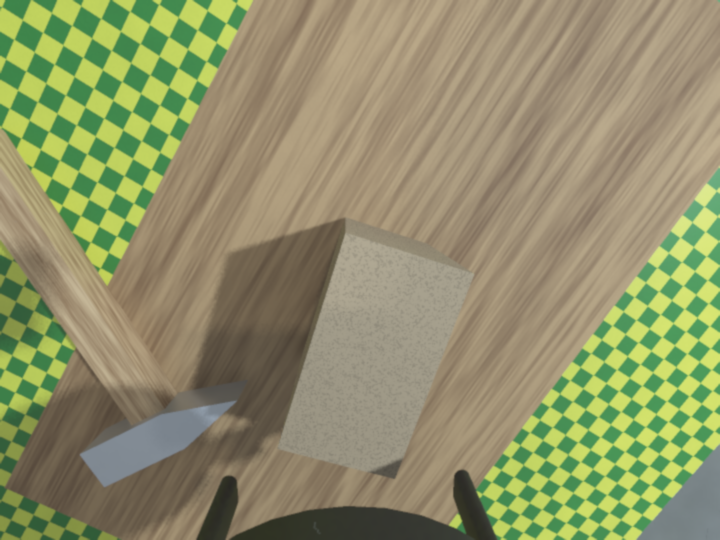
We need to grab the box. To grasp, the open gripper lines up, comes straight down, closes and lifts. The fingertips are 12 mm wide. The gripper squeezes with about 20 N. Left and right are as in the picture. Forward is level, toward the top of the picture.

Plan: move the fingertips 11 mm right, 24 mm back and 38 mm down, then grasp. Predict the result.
The fingers miss it, and close on air.

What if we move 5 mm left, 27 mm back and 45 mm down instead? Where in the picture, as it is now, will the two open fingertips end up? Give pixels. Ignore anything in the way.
(258, 464) and (411, 461)

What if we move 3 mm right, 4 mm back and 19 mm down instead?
(262, 459) and (447, 455)

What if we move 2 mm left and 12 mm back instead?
(235, 519) and (445, 513)

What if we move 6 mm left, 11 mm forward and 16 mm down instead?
(233, 428) and (426, 424)

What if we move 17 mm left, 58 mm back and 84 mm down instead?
(254, 467) and (377, 464)

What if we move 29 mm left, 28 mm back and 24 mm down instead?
(183, 507) and (360, 502)

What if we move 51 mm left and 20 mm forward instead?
(66, 435) and (294, 431)
